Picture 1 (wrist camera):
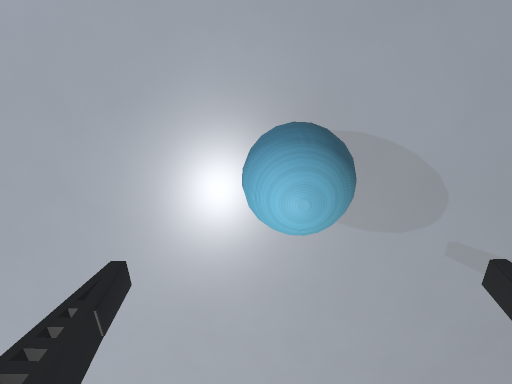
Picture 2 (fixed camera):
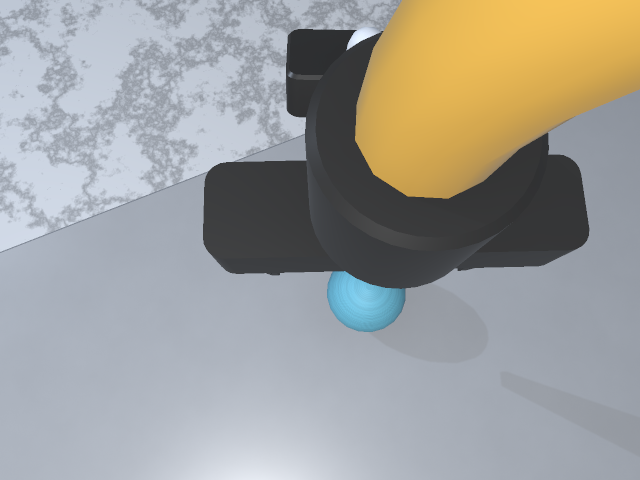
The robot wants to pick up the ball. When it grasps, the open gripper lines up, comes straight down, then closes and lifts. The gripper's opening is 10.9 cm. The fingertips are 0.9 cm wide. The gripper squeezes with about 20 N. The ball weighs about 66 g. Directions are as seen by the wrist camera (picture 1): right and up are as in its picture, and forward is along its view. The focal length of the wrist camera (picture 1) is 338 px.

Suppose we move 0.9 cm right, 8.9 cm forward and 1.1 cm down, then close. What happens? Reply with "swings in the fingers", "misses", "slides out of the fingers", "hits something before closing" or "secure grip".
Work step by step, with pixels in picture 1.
Open fingertips: (203, 254) and (394, 253)
Their height above the table: 3.6 cm
Way in: clear.
Between the pads: nothing. They close 1.0 cm to the side of it.
Answer: misses
